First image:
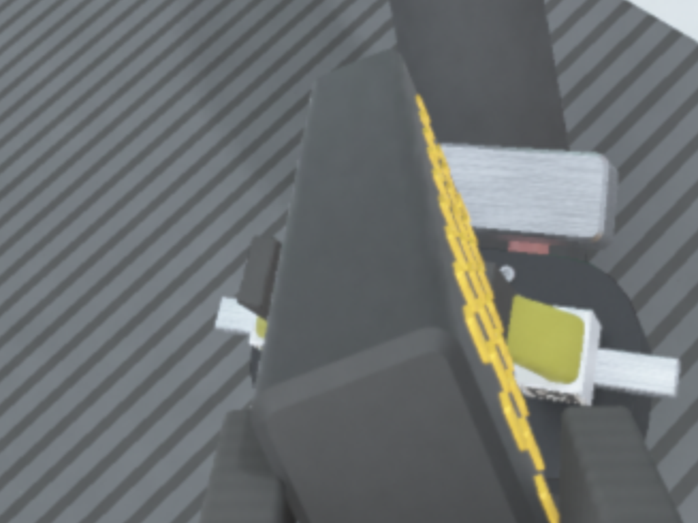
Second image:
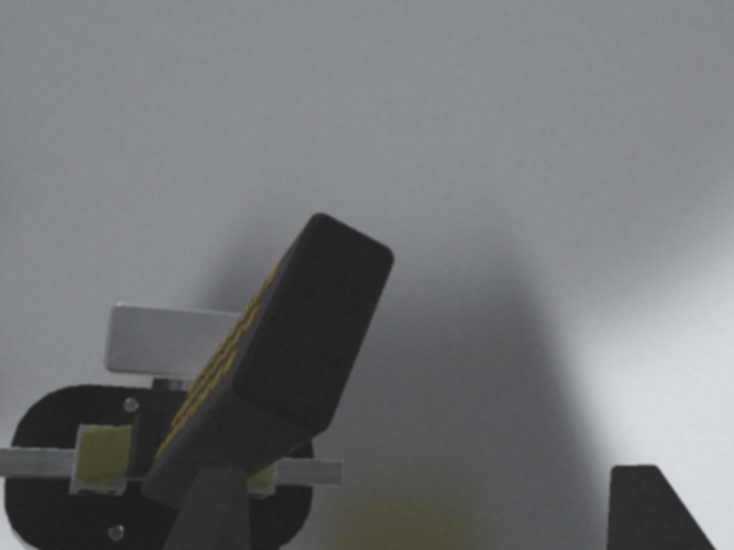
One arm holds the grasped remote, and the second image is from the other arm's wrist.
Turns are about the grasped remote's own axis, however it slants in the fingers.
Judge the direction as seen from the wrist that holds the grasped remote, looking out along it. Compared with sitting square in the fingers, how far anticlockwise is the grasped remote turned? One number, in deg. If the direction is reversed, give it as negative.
+22

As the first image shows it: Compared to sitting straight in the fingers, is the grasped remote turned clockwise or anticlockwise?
anticlockwise

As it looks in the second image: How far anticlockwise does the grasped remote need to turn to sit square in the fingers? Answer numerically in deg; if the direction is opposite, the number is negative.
+22
